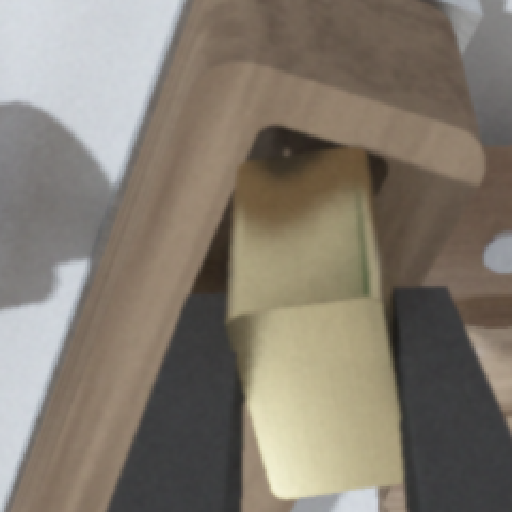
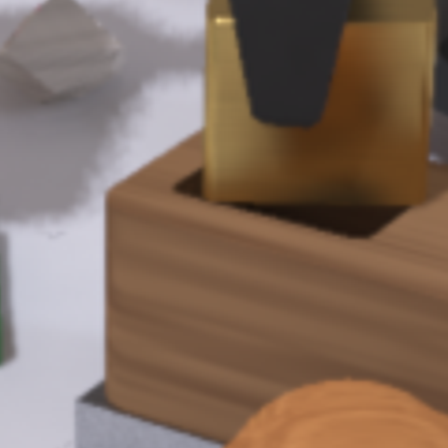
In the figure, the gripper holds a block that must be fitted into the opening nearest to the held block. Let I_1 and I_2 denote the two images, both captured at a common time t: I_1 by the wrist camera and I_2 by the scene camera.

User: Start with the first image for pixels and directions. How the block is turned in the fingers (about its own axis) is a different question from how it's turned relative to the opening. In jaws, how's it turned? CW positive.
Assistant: -7°
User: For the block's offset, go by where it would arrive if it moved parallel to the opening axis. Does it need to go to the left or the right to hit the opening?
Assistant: left
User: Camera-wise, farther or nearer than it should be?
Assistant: Farther
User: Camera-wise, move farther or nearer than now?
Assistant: Nearer
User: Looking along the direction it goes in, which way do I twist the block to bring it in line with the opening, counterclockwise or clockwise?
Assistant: Twist it 30° clockwise.
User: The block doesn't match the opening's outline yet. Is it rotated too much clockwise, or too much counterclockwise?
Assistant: It's rotated too much counterclockwise.
